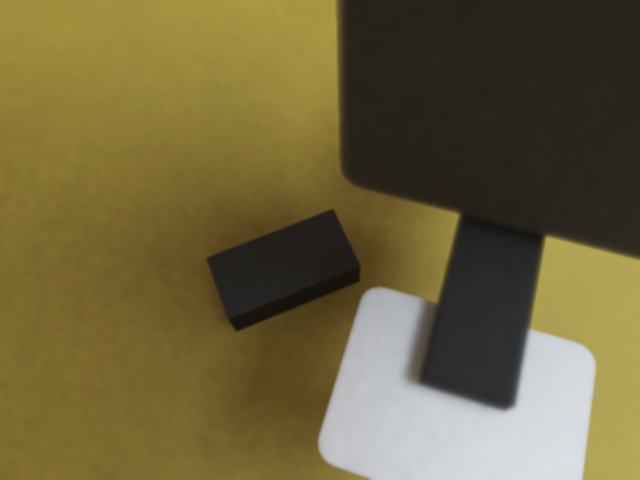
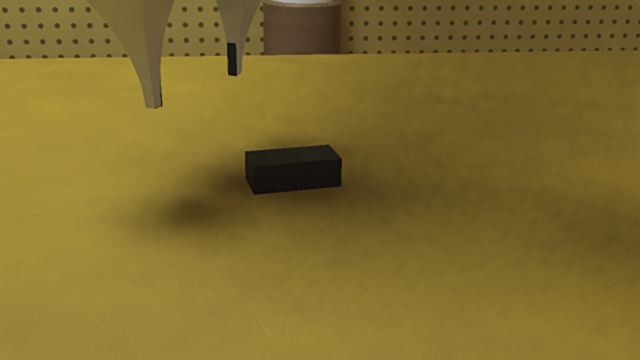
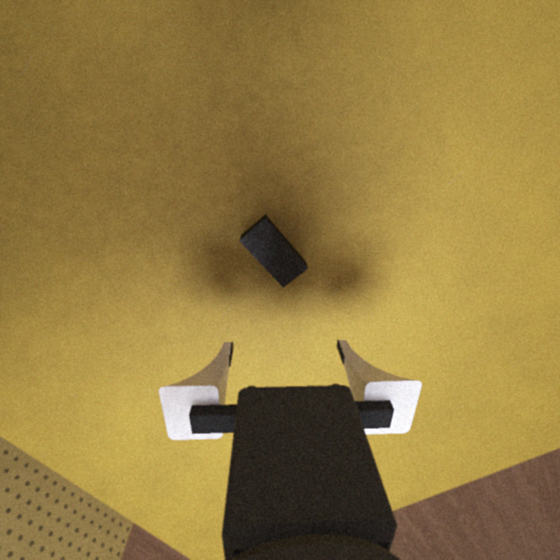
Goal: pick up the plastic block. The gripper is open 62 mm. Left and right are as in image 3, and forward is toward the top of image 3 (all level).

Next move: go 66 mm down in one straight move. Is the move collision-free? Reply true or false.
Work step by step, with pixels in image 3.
Path of the gripper's tip: [285, 343] to [280, 293]
Height above the table: 41 mm to -25 mm
After 42 mm, a finger hits the table at [325, 311].
Answer: false
